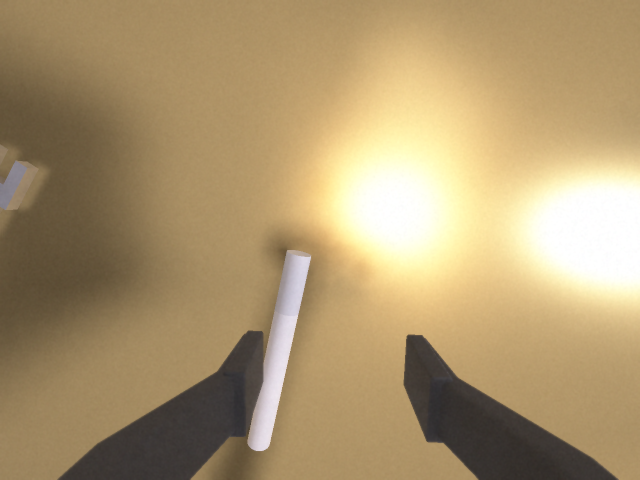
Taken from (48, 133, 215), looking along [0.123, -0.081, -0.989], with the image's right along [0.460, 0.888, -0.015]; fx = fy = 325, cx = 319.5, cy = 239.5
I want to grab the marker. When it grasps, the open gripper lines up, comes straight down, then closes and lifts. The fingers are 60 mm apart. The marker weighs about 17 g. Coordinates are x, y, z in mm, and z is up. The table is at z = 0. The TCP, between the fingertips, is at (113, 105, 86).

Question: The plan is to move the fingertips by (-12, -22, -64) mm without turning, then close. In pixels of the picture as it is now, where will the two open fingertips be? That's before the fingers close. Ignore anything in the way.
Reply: (242, 304) and (339, 306)

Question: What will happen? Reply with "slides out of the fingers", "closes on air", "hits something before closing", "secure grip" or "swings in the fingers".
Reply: closes on air

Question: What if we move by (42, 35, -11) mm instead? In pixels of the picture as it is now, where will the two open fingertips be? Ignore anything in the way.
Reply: (376, 387) and (505, 391)

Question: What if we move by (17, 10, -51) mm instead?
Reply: (309, 330) and (412, 333)
